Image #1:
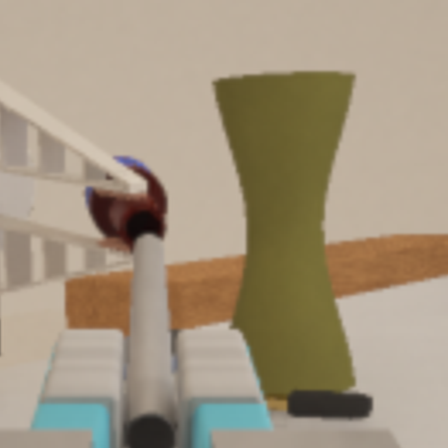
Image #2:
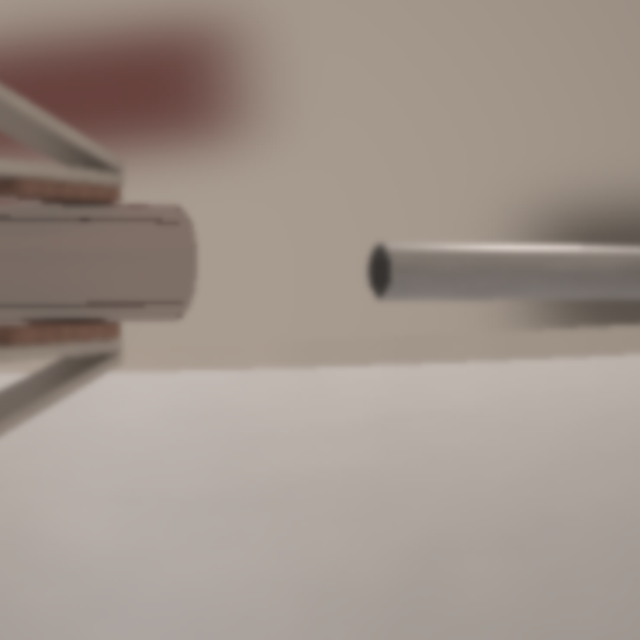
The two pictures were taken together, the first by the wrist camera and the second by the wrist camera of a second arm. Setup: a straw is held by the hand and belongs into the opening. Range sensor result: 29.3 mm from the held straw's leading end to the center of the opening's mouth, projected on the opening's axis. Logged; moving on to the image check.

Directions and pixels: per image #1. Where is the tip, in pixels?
(148, 249)
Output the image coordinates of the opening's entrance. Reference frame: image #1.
(142, 228)
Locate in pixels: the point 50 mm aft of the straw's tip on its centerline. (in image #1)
(149, 289)
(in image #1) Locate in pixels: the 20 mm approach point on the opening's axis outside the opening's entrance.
(150, 240)
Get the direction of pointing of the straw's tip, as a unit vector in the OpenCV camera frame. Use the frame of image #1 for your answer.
[0.00, -0.33, 0.95]
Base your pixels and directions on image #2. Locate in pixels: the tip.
(379, 271)
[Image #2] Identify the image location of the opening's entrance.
(177, 263)
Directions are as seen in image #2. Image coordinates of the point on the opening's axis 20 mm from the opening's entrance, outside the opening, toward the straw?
(316, 264)
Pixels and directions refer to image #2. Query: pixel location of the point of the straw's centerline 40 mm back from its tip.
(605, 273)
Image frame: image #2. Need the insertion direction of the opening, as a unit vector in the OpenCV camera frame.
[-0.94, 0.00, -0.34]
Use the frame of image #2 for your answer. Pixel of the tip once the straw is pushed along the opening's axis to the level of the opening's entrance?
(181, 269)
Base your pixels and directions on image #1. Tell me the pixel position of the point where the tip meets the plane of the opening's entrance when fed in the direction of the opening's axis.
(138, 231)
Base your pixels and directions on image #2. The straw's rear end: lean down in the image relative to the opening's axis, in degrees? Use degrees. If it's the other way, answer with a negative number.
0
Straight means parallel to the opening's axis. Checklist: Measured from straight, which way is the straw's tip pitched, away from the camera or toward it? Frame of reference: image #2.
The tip is pitched 6° away from the camera.
